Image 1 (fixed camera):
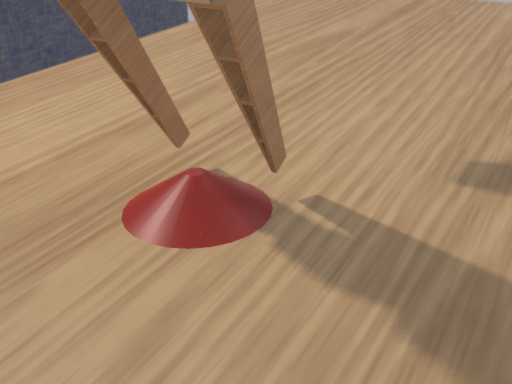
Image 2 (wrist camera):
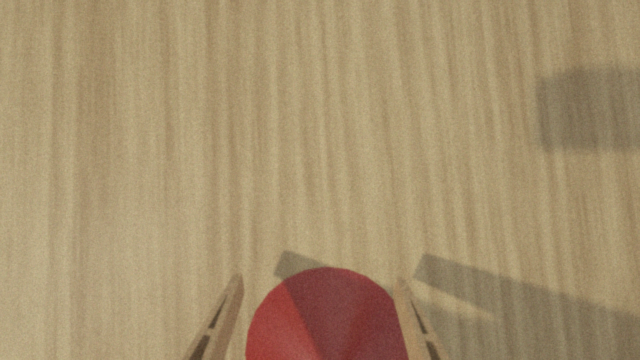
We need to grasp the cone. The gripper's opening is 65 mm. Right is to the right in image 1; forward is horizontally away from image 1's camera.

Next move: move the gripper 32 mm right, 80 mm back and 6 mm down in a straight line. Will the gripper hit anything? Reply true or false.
true
